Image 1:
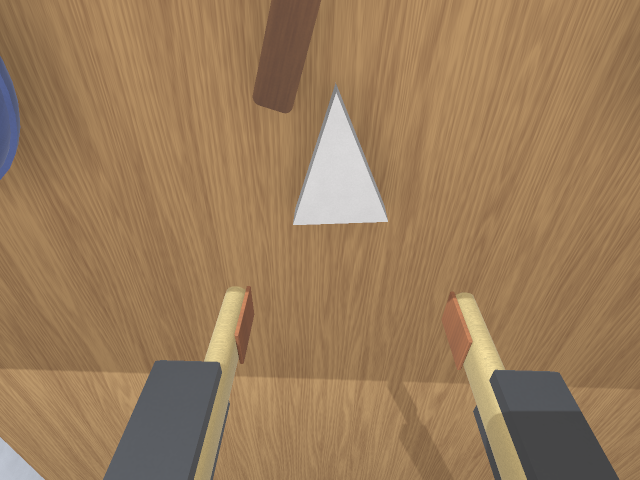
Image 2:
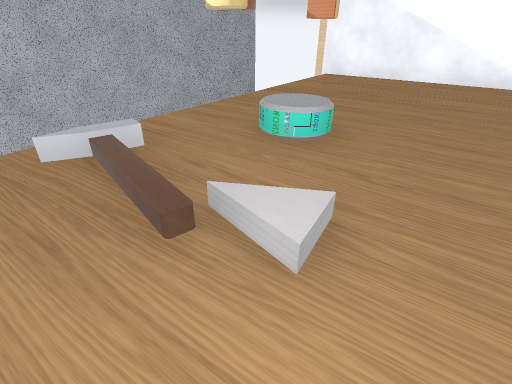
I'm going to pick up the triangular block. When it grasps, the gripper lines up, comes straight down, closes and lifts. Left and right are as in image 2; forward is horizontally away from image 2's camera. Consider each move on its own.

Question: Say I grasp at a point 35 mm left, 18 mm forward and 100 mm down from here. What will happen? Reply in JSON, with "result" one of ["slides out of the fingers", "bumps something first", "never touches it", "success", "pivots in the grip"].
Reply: {"result": "bumps something first"}

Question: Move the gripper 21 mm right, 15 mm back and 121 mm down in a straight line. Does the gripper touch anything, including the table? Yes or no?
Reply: Yes

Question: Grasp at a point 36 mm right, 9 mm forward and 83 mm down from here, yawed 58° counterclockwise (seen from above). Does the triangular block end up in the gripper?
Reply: No.

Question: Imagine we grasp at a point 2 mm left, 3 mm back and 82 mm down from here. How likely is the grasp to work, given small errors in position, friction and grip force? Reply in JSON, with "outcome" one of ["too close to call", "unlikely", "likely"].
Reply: {"outcome": "unlikely"}

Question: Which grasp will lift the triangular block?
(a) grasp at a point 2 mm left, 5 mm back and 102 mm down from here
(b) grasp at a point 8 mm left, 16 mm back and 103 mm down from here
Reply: (a)

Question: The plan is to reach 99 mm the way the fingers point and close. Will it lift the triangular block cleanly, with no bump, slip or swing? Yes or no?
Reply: Yes
